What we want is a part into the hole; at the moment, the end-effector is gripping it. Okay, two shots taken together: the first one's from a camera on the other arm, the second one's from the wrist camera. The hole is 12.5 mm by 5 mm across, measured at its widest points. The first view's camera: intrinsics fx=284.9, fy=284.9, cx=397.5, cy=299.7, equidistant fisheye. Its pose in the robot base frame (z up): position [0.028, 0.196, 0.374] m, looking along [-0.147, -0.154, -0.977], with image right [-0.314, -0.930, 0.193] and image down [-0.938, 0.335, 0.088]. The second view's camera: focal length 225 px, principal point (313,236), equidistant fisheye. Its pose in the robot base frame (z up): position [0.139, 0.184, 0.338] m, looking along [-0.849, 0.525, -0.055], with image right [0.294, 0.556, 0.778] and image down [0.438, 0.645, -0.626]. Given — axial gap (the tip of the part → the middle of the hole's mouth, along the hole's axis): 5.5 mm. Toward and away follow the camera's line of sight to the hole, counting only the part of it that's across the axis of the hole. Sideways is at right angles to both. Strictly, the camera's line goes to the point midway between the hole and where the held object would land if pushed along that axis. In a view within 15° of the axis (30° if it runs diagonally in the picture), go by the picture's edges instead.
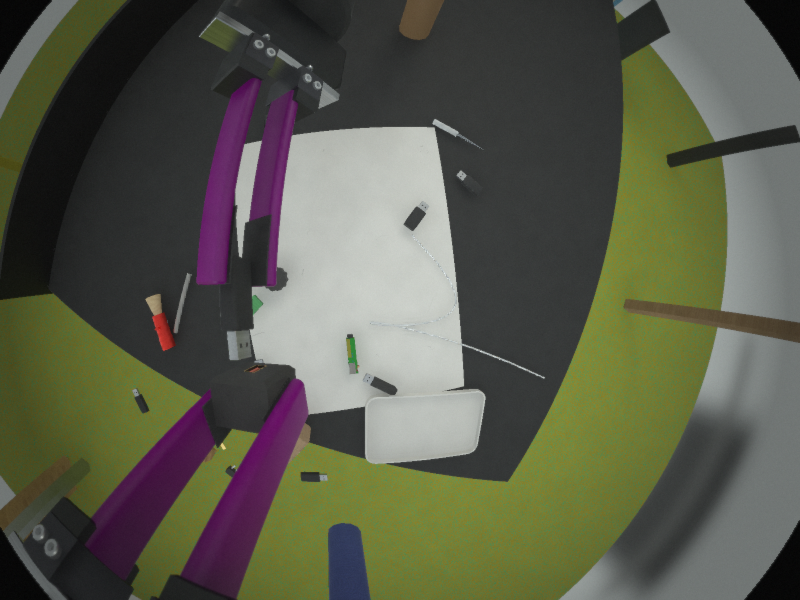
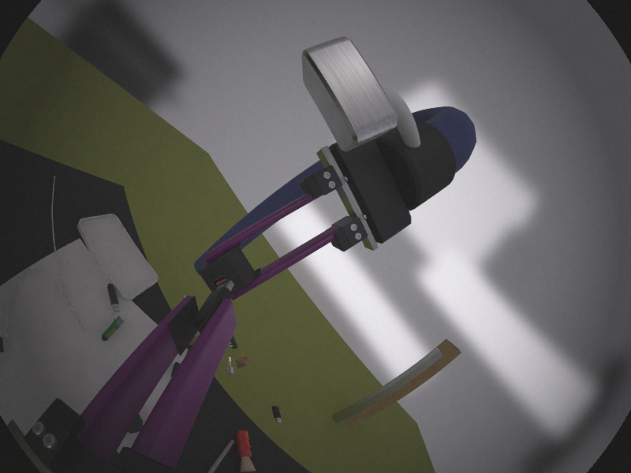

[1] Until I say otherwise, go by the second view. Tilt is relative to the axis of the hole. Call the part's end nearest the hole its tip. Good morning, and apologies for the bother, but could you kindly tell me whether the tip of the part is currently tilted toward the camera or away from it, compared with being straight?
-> Toward
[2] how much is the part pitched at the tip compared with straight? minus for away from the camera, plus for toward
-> +5°
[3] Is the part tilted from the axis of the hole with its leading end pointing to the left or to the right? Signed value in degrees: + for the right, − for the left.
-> -4
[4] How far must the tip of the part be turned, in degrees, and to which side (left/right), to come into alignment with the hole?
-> 4 degrees, right
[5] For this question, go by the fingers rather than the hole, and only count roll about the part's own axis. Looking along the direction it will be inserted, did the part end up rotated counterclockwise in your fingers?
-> Yes
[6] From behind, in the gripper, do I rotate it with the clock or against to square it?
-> with
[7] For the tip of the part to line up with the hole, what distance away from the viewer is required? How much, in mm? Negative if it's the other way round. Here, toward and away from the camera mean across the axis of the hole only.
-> +5
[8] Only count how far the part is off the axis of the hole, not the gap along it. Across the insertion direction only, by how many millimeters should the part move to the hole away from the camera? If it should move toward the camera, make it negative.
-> +5 mm
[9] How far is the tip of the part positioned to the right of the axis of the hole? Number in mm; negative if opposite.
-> +5
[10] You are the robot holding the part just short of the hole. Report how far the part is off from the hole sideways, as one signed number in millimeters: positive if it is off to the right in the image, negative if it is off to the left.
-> +5 mm
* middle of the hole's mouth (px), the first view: (255,368)
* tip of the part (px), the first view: (241,358)
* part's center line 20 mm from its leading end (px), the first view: (237,311)
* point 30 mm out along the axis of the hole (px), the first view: (253,300)
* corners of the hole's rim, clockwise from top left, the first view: (244,371), (256,365), (266,365), (254,372)
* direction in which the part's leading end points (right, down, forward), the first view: [0.09, 0.99, -0.06]
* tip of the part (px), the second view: (226,285)
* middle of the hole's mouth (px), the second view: (219,281)
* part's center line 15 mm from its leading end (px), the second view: (219,297)
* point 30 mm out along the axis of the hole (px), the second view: (203,301)
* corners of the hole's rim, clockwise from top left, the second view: (212,282), (224,275), (228,281), (215,287)
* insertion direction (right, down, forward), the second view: [-0.02, -0.24, 0.97]
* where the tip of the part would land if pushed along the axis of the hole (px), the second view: (229,281)
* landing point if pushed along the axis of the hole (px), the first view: (242,371)
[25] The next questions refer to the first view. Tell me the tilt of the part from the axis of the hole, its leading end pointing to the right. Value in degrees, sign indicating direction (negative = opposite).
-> +3
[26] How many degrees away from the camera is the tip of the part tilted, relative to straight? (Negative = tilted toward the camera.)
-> -6°
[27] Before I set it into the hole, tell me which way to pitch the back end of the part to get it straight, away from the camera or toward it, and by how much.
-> Toward the camera by 6°
